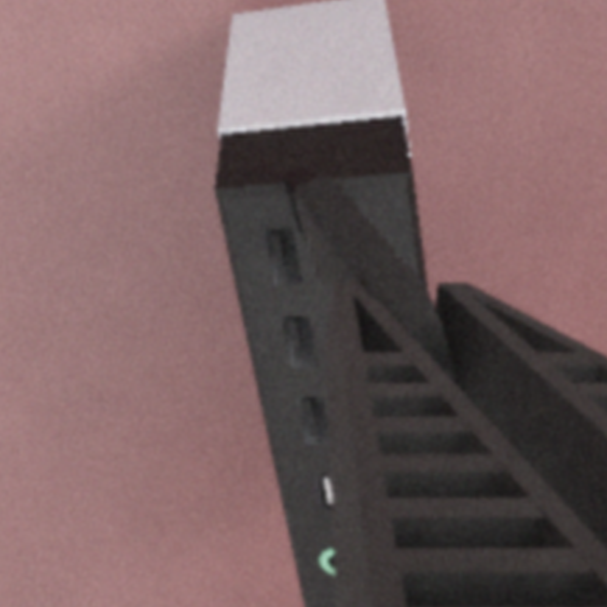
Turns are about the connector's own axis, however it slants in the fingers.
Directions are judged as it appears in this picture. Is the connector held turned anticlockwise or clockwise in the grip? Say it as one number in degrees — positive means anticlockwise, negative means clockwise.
19
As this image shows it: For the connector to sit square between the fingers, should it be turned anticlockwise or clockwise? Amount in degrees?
clockwise, 19 degrees
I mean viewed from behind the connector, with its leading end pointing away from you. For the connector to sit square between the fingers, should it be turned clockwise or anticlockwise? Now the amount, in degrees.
clockwise, 19 degrees
